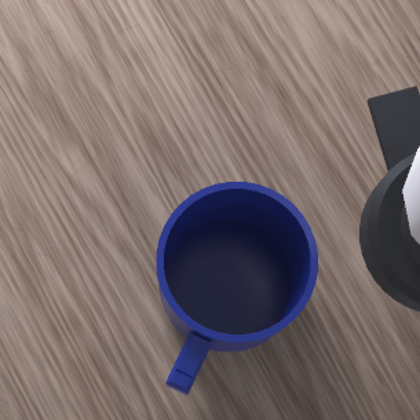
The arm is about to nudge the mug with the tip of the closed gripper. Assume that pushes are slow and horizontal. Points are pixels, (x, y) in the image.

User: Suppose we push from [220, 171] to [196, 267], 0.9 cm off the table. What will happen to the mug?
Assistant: It slides, and turns counterclockwise by about 25° (seen from above).
